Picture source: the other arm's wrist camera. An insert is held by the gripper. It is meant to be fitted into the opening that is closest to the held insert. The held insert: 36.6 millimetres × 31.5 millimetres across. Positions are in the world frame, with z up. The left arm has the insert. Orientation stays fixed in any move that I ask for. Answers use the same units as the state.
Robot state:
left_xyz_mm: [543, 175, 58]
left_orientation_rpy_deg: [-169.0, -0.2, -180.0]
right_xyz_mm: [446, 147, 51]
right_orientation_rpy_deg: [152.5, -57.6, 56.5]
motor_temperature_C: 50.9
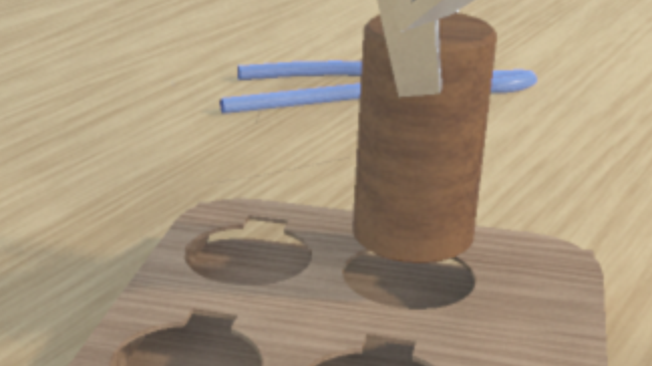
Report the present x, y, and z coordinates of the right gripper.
[446, 147, 51]

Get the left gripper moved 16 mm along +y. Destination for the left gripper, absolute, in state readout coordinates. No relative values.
[543, 191, 58]

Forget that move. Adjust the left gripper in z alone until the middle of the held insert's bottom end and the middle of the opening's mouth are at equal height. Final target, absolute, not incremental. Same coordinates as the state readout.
[543, 175, 46]
